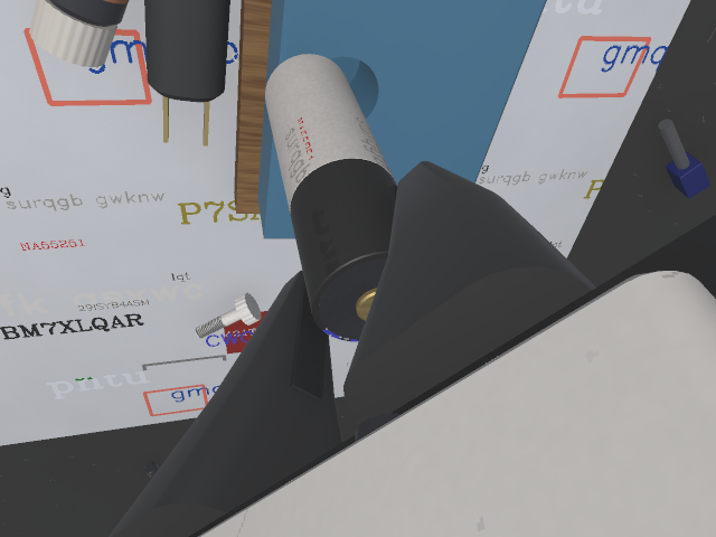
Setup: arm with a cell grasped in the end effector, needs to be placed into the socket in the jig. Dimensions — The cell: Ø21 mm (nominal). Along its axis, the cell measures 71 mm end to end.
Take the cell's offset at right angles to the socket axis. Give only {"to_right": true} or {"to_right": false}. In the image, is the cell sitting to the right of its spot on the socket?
{"to_right": false}
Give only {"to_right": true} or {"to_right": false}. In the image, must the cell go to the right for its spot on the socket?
{"to_right": true}
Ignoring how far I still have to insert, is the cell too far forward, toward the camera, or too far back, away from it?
It's too far forward.
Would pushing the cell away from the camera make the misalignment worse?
No
